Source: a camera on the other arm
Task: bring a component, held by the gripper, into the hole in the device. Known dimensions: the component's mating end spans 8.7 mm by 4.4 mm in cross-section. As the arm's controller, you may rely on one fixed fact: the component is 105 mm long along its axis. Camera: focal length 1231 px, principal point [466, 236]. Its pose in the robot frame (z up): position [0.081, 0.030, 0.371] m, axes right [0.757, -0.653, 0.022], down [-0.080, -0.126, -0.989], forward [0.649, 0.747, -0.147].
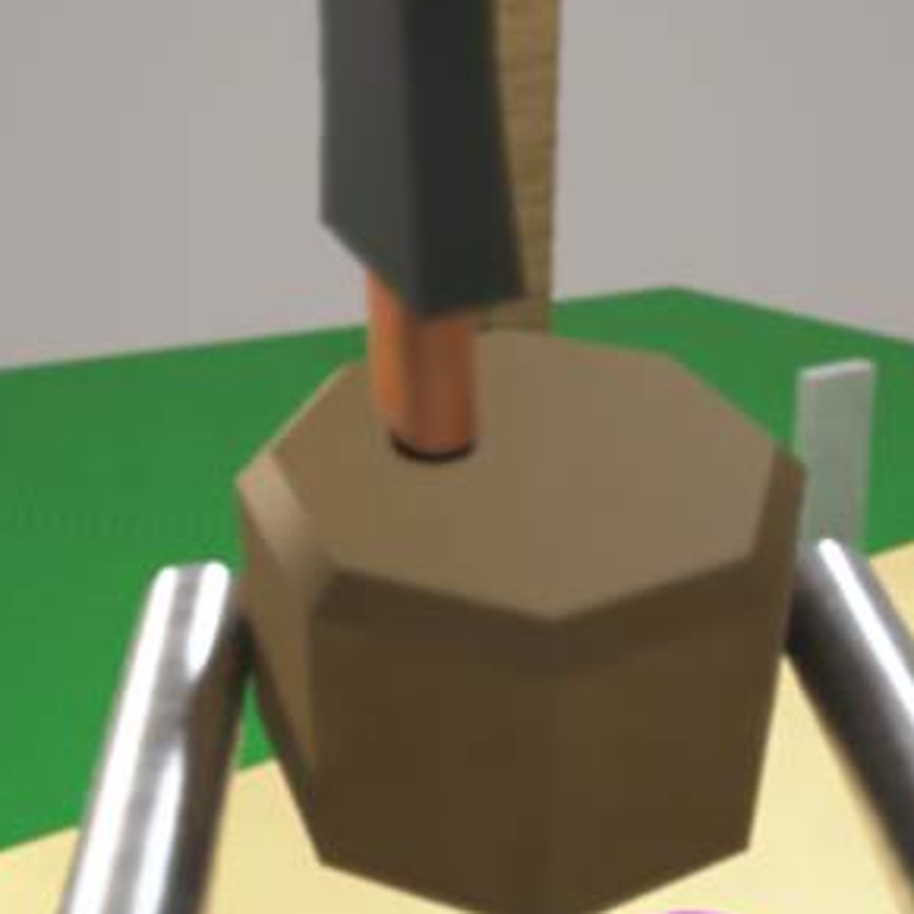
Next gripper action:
Tilt the component's rear end 2° right, pivoting on its tip. Turn it 22° clockwise, as seen from its rear end. Shift the component 1 mm right and 13 mm to the far side. Then slide it straight in.
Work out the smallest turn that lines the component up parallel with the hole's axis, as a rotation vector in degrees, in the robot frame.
[1, 2, 1]
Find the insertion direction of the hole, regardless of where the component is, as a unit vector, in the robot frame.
[0.18, 0.18, -0.97]
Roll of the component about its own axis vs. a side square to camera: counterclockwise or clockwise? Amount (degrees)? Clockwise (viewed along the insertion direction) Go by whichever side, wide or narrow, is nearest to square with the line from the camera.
21° counterclockwise
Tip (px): [424, 415]
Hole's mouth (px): [434, 423]
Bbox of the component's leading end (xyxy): [377, 382, 474, 452]
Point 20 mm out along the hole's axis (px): [432, 159]
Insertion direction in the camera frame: [0.00, 0.92, 0.39]
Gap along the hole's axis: 9 mm
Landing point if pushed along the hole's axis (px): [426, 537]
